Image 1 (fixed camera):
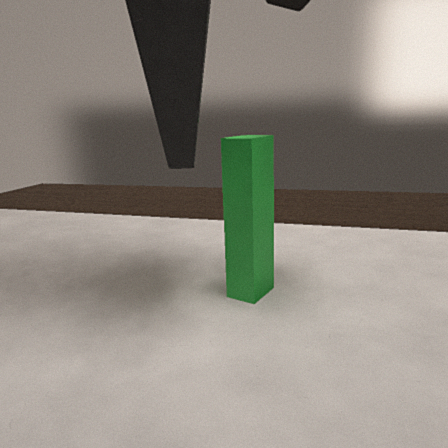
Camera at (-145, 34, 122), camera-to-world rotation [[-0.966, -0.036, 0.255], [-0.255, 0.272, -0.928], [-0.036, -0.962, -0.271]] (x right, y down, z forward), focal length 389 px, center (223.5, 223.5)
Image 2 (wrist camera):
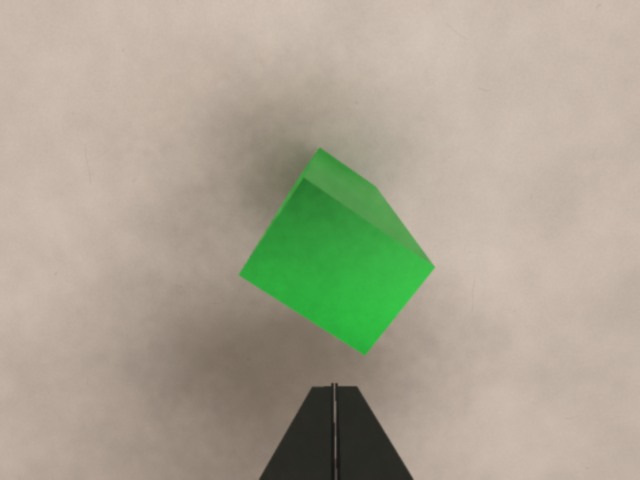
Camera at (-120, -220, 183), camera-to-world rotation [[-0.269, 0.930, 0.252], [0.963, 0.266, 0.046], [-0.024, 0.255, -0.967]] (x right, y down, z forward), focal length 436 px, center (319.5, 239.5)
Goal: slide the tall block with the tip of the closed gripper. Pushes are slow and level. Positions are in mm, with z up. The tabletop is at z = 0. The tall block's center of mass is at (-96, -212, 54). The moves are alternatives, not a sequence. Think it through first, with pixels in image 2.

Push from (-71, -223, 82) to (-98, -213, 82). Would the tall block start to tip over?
Center of mass: (333, 213)
Path: (267, 317) to (333, 225)
The push is 82 mm up, and the edge of the base is 11 mm past the center of mass.
Tipping takes table friction over about 0.1, and most tables have more.
Answer: Yes

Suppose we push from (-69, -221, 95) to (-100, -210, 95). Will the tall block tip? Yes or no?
Center of mass: (333, 213)
Path: (262, 348) to (349, 233)
The push is 95 mm up, and the edge of the base is 11 mm past the center of mass.
Tipping takes table friction over about 0.1, and most tables have more.
Answer: Yes
